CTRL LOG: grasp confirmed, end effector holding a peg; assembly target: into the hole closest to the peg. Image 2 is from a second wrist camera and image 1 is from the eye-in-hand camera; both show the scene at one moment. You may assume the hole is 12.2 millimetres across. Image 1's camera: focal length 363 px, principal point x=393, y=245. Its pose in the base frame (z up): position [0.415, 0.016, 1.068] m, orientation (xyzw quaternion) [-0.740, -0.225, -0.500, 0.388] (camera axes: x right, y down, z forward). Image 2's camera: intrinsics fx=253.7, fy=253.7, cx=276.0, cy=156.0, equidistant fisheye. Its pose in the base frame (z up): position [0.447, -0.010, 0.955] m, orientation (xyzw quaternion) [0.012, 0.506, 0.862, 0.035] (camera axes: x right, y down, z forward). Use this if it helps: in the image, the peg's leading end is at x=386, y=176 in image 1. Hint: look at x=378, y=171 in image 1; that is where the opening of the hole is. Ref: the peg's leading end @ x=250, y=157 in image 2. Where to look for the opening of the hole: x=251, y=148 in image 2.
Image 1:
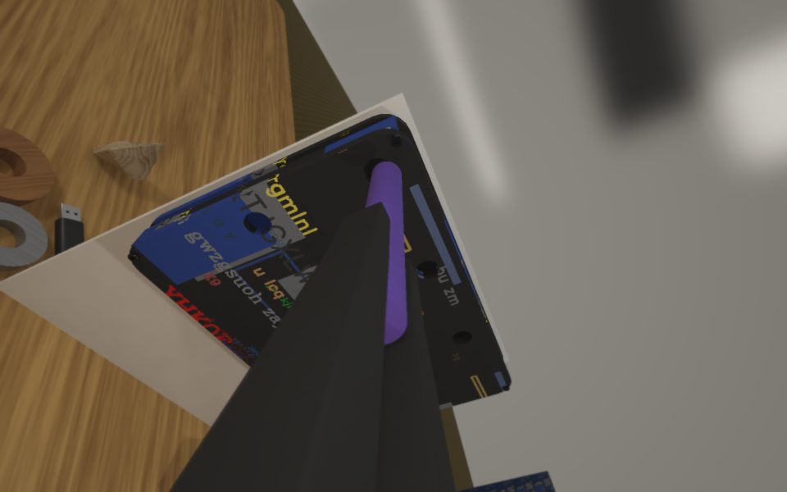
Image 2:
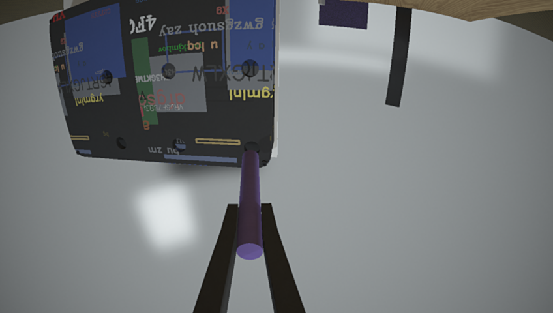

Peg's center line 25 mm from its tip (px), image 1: x=384, y=199
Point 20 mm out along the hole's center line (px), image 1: x=379, y=195
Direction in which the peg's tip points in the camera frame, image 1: [0.01, -0.48, 0.88]
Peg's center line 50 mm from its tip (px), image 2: x=249, y=200
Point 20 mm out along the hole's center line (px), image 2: x=247, y=162
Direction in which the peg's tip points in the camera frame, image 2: [-0.08, -0.49, 0.87]
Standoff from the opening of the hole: 7.0 mm
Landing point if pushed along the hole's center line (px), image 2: x=251, y=152
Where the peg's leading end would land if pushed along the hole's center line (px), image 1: x=386, y=168

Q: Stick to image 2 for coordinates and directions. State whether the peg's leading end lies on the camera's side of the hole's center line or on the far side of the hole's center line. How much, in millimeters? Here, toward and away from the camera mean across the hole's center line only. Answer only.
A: Far side, 3.3 mm

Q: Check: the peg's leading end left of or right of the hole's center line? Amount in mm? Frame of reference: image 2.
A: Right, 1.1 mm

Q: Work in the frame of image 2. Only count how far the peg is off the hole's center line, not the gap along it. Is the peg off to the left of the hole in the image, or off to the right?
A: It's off to the right.

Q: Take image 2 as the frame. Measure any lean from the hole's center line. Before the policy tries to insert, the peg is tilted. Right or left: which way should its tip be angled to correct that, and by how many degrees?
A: Right, 8 degrees

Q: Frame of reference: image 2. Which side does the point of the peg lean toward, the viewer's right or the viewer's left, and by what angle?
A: The viewer's left, 8°

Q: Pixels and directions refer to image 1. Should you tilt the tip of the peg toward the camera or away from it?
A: toward

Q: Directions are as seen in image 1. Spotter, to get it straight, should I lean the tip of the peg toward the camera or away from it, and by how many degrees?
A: Toward the camera, 8°
